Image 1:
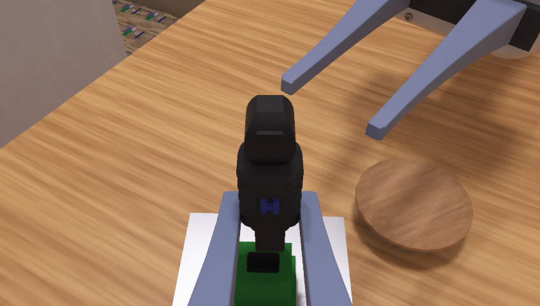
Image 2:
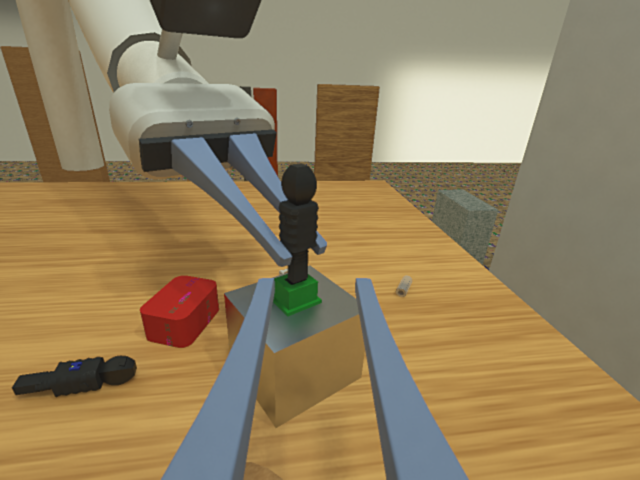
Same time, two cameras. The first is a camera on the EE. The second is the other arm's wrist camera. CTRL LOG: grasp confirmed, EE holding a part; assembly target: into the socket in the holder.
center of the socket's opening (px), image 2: x=295, y=279
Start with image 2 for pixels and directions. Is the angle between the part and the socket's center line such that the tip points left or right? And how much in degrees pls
0°
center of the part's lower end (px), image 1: x=269, y=243
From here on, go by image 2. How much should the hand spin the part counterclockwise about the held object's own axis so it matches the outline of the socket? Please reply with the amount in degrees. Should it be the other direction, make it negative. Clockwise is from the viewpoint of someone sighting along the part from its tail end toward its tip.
-2
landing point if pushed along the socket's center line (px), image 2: x=297, y=284
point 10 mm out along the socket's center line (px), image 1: x=262, y=247
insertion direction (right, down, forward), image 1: [0.00, 0.69, 0.73]
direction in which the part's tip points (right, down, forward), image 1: [0.00, 0.69, 0.73]
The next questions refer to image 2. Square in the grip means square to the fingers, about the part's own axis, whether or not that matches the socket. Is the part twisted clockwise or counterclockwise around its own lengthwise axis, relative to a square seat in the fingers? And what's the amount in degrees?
0°
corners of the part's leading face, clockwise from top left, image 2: x=287, y=278, x=301, y=273, x=307, y=278, x=293, y=283
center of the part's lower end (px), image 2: x=297, y=278
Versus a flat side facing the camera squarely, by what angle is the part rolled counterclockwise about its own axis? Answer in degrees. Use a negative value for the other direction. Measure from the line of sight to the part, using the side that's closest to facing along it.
36
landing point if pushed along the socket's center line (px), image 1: x=269, y=249
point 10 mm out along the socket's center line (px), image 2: x=296, y=264
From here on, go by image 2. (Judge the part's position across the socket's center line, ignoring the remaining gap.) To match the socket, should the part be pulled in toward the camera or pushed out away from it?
Pushed out
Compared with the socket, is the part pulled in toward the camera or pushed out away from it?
Pulled in
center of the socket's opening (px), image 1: x=263, y=262
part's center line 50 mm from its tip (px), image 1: x=269, y=145
